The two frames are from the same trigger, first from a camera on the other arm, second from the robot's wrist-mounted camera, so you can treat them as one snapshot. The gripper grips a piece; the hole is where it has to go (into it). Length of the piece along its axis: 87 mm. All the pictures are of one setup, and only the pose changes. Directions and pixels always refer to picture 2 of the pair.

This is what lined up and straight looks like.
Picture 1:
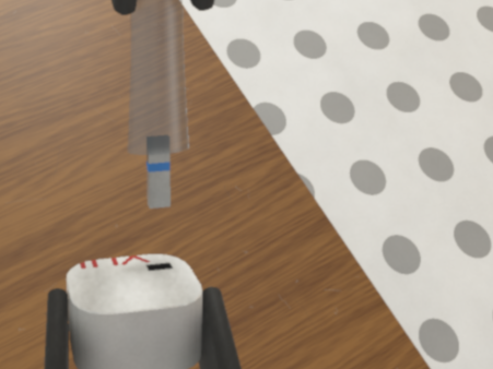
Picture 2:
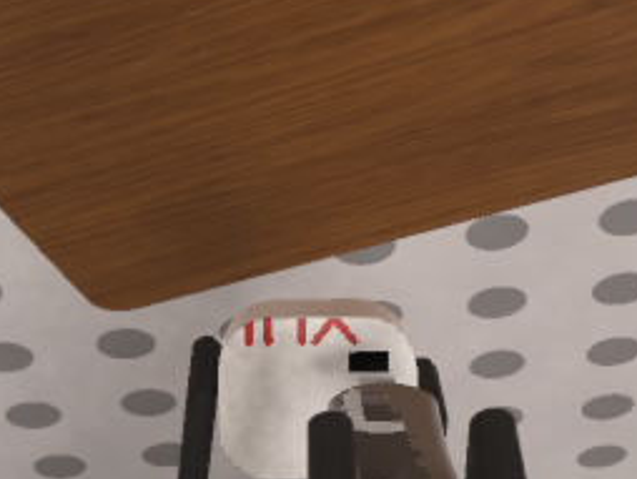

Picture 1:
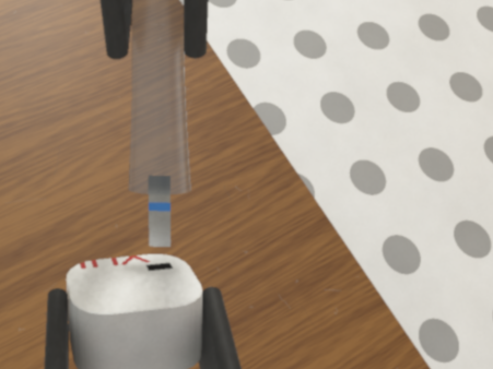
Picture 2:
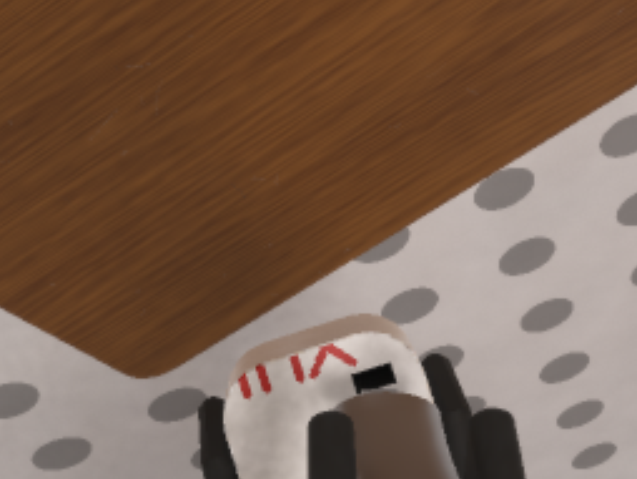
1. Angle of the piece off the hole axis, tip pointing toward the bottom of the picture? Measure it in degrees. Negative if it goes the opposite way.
2
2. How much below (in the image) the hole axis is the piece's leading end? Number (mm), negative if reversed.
1.1
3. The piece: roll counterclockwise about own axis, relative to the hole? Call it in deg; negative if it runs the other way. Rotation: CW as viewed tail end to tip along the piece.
-17
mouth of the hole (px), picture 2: (373, 378)
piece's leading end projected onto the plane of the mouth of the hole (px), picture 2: (375, 386)
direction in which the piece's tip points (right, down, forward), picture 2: [-0.01, 0.04, 1.00]
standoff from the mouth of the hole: 6.2 mm

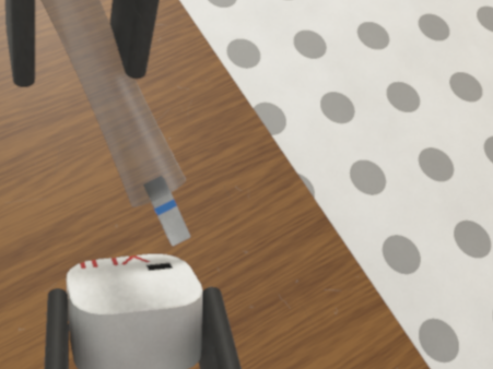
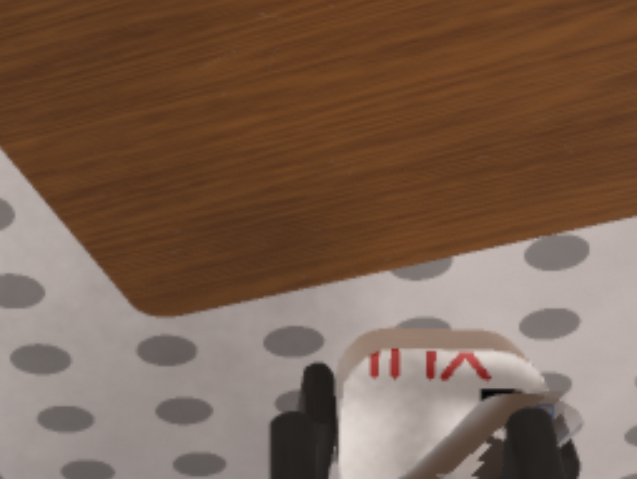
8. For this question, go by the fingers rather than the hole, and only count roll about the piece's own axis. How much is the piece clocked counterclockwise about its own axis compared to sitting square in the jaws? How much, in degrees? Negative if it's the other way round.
0
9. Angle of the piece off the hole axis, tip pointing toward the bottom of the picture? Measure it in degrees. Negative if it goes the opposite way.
1
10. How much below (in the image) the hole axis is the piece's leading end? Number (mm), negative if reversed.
-1.4
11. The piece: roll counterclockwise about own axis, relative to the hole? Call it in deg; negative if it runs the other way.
2
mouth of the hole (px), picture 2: (501, 400)
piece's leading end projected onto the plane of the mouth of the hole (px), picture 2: (541, 389)
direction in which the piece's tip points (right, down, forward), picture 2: [0.36, 0.03, 0.93]
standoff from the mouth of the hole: 5.5 mm
